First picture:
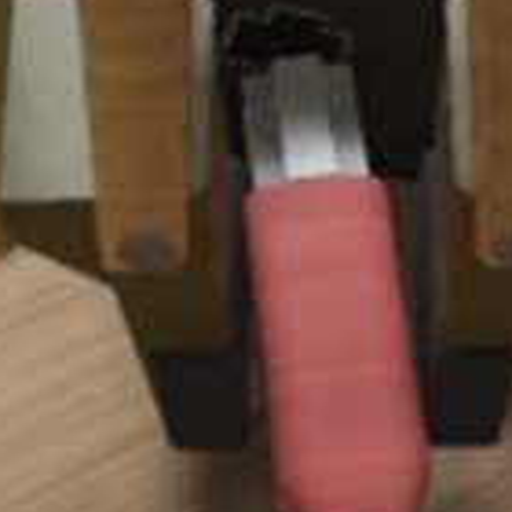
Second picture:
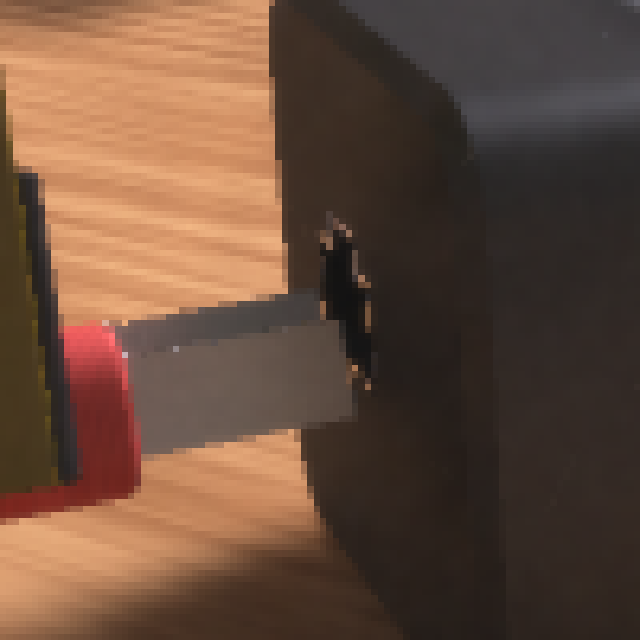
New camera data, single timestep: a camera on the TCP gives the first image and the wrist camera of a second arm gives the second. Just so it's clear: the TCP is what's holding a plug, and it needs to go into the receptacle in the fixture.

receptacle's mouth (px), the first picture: (284, 47)
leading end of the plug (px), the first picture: (296, 86)
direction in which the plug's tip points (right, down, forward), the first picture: [-0.12, -0.92, 0.36]
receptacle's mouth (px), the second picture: (347, 311)
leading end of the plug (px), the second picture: (323, 369)
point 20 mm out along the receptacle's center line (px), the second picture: (52, 354)
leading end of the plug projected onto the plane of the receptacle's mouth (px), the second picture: (358, 364)
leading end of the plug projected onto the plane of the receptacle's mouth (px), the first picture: (295, 68)
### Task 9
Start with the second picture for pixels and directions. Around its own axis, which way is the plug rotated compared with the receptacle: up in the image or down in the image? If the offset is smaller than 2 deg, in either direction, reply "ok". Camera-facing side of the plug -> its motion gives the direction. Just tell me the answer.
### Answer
up
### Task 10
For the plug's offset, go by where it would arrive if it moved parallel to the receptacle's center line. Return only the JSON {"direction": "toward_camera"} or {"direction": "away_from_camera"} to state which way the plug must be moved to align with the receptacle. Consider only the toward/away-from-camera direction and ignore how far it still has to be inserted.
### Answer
{"direction": "away_from_camera"}
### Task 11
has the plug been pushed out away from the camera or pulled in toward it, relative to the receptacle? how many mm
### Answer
pulled in toward the camera, 1.0 mm
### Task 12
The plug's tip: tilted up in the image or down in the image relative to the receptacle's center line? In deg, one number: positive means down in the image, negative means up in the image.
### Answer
-2
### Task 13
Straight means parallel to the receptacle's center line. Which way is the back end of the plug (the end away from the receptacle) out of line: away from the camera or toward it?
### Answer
Toward it
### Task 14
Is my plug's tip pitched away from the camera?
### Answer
Yes.
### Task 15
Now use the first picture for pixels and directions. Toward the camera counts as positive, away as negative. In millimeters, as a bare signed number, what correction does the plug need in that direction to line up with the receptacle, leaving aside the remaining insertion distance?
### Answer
3.7
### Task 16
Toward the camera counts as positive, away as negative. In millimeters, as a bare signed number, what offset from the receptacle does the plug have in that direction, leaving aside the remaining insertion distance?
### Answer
-3.7
